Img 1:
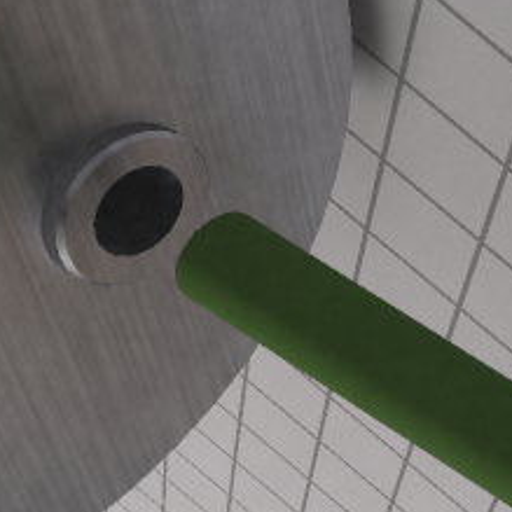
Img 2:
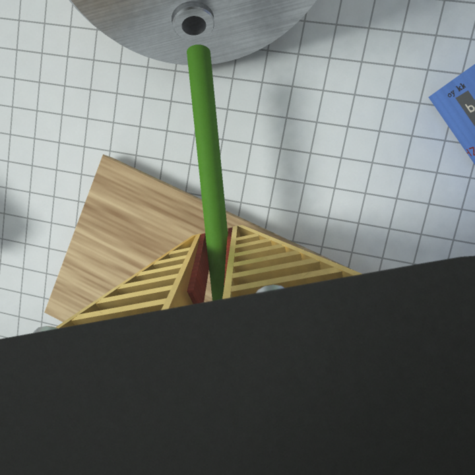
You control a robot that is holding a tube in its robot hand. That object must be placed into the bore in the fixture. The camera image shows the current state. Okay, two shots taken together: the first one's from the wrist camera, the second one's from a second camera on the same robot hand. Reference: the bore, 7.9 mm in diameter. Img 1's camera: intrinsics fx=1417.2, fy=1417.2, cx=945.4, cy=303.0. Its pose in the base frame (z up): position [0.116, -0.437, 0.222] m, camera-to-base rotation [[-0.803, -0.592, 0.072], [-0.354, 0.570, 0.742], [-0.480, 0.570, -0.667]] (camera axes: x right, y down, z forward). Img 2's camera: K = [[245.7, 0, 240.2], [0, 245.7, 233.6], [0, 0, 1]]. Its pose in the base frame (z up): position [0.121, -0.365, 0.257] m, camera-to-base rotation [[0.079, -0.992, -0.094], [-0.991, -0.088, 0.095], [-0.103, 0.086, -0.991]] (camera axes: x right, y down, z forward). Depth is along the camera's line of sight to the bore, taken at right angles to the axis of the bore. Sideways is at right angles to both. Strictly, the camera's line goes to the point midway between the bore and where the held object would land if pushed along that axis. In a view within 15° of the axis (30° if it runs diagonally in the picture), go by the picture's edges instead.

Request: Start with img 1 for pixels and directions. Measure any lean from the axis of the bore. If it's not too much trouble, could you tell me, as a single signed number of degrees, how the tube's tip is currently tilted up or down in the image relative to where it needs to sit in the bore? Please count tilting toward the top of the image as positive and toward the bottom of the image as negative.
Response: +2°
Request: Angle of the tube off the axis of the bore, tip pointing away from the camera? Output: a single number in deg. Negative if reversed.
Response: -4
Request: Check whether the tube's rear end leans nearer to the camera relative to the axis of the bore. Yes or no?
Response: No
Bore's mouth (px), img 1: [139, 211]
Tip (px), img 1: [217, 255]
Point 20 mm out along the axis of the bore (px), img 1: [332, 323]
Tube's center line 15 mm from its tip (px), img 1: [367, 351]
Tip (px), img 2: [198, 52]
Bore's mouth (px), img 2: [194, 26]
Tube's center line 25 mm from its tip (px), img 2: [206, 131]
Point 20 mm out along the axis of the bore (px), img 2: [204, 89]
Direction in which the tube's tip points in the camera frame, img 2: [-0.09, -0.99, -0.08]
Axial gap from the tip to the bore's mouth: 8 mm
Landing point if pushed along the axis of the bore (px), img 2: [194, 26]
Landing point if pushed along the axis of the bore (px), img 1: [140, 210]
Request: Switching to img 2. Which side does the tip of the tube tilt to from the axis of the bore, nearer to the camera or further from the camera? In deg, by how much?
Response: 1° nearer
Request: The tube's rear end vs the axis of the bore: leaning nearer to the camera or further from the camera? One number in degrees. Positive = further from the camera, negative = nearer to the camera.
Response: +1
